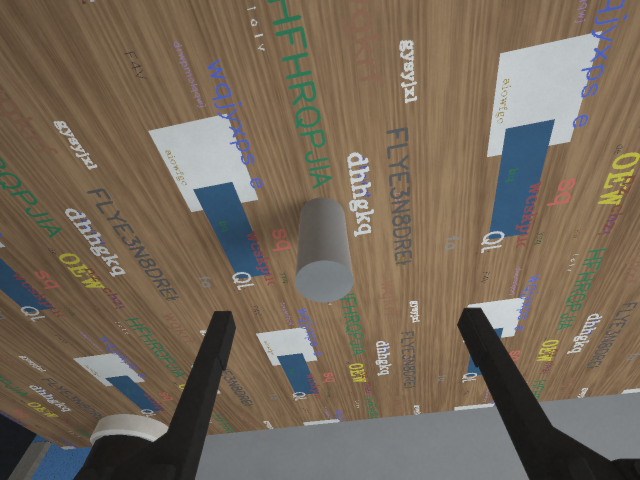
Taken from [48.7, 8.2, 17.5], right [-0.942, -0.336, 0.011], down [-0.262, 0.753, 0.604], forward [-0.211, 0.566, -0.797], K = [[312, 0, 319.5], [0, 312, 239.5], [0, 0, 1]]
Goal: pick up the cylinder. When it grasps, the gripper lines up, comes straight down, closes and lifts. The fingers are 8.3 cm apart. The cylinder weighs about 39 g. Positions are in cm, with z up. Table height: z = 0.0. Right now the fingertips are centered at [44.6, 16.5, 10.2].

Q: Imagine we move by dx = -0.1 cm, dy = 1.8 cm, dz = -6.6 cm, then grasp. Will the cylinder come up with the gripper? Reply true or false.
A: true

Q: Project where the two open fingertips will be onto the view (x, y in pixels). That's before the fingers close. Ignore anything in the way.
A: [254, 246] and [400, 244]

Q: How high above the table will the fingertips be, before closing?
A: 3.6 cm
